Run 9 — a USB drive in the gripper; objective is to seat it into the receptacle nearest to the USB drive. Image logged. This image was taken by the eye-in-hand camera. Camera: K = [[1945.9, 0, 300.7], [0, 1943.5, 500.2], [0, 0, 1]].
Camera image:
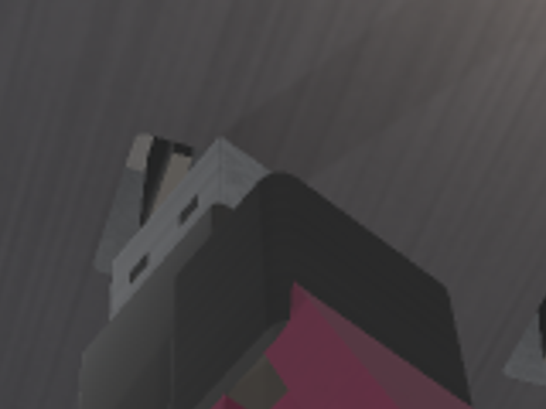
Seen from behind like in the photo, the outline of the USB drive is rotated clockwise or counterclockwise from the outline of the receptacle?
clockwise
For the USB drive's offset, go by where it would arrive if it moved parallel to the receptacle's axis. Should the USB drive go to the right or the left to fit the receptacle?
It should go to the left.
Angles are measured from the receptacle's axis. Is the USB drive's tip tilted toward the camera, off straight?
No.
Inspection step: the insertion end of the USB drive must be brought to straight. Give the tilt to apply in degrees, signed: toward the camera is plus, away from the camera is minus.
13°
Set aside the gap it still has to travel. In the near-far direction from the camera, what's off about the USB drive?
It's too near the camera.
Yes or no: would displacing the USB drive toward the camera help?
No
